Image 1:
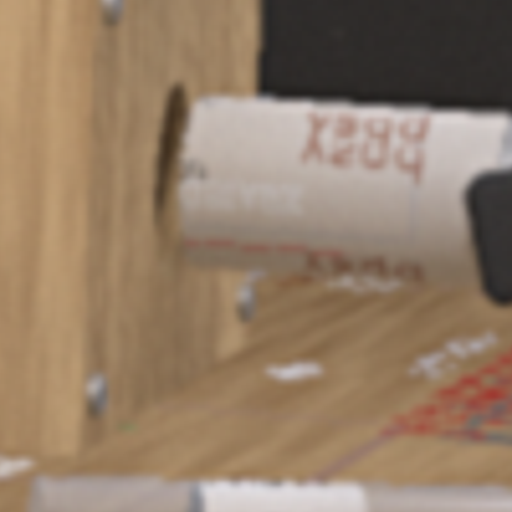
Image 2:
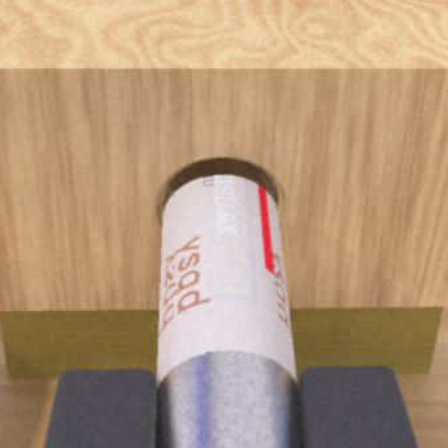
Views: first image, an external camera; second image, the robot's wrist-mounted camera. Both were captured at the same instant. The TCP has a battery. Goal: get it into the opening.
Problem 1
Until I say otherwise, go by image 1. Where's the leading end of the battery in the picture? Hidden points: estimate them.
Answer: [194, 181]

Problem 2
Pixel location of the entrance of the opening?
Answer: [173, 180]

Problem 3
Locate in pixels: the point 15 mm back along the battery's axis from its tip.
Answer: [332, 190]

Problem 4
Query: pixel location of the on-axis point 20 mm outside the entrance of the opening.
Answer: [357, 193]

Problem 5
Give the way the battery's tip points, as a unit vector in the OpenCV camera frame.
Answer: [-0.96, -0.03, 0.27]

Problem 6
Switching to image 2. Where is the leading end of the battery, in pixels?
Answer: [220, 217]

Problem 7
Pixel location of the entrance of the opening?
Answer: [221, 208]

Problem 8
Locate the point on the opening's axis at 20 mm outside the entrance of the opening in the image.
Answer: [224, 302]

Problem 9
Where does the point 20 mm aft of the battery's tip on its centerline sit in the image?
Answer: [224, 315]

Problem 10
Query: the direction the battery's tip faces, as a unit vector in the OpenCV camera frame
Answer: [-0.04, -0.55, 0.84]

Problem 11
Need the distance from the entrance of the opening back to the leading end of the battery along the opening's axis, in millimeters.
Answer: 2.3

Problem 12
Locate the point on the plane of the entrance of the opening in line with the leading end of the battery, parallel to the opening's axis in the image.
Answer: [220, 207]

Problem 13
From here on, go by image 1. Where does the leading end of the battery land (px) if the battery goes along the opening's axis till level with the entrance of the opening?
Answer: [172, 179]
